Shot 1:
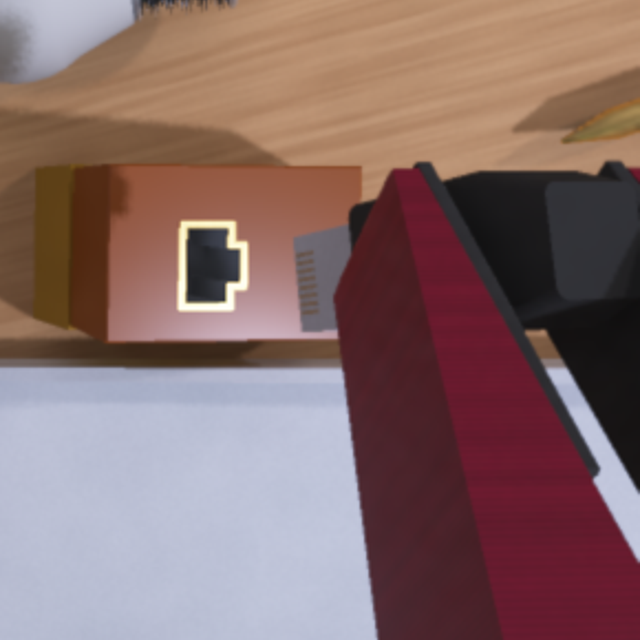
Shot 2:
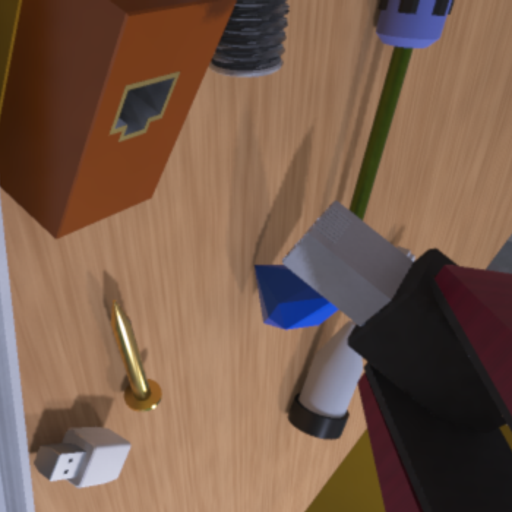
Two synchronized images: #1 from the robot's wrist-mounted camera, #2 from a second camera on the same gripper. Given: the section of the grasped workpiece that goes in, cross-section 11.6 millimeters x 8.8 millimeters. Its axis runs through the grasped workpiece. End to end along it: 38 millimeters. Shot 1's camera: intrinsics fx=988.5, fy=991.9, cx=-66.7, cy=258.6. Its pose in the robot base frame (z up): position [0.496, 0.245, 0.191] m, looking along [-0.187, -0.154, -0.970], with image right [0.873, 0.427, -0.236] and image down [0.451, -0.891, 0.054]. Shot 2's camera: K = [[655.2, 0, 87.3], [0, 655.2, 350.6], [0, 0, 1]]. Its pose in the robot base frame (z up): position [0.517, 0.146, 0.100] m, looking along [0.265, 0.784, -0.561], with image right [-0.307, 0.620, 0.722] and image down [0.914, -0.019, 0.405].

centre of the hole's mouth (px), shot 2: [144, 102]
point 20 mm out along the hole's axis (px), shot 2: [233, 172]
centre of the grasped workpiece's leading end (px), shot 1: [319, 284]
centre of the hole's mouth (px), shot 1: [206, 265]
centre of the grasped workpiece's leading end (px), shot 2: [308, 230]
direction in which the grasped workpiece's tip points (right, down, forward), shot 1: [-0.25, 0.12, 0.96]
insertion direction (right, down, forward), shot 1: [-0.13, -0.06, 0.99]
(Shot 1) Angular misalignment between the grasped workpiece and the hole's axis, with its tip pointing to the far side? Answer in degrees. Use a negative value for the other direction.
-5
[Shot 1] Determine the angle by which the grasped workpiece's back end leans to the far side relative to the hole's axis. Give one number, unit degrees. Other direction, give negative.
5
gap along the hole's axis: 35.1 mm
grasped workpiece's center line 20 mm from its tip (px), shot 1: [439, 265]
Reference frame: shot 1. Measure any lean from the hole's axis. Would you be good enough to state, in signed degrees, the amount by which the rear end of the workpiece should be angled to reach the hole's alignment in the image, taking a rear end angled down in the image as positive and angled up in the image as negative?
+11°
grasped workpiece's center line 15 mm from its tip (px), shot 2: [388, 294]
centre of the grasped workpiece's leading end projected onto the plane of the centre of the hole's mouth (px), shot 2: [145, 101]
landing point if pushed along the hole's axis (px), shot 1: [205, 265]
